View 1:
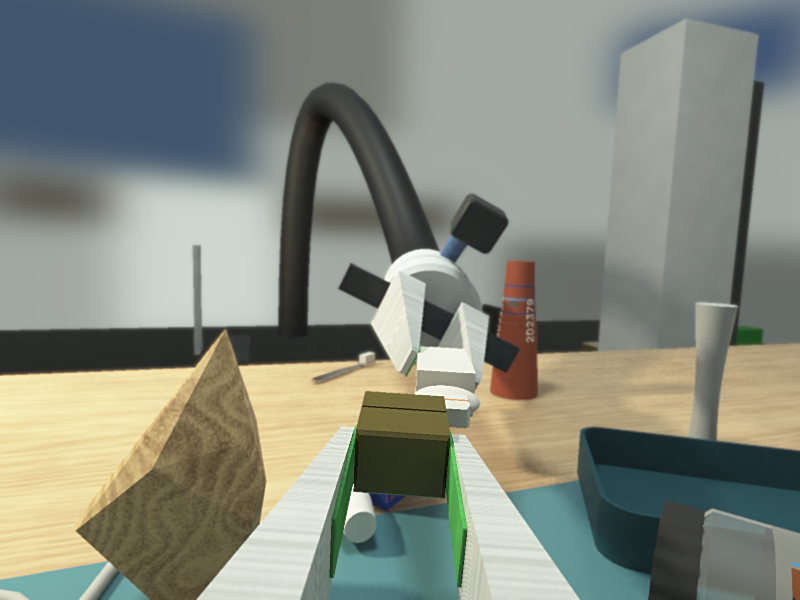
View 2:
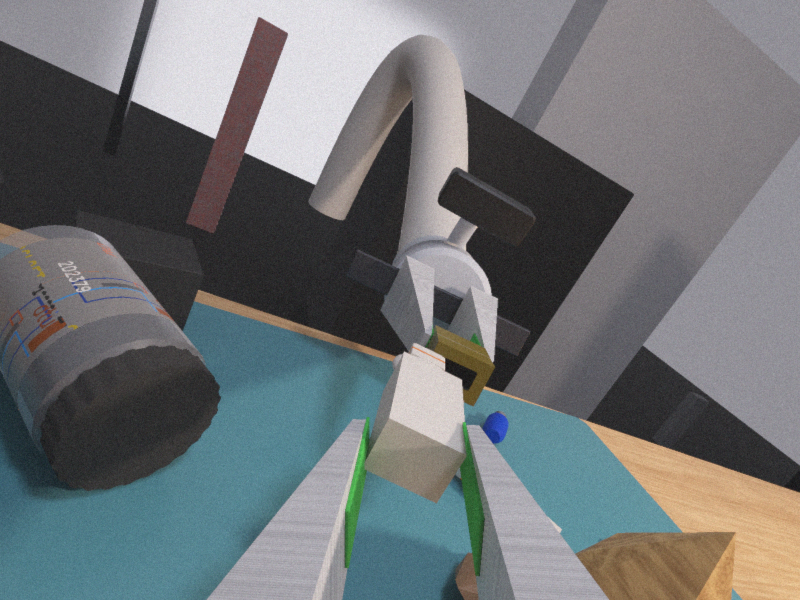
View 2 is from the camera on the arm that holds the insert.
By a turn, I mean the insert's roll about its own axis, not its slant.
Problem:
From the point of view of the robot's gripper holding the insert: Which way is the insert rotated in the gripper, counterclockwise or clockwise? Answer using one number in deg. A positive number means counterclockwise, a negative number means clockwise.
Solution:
-24
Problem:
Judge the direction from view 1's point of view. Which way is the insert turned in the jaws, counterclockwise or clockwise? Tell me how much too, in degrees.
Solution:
counterclockwise, 24 degrees
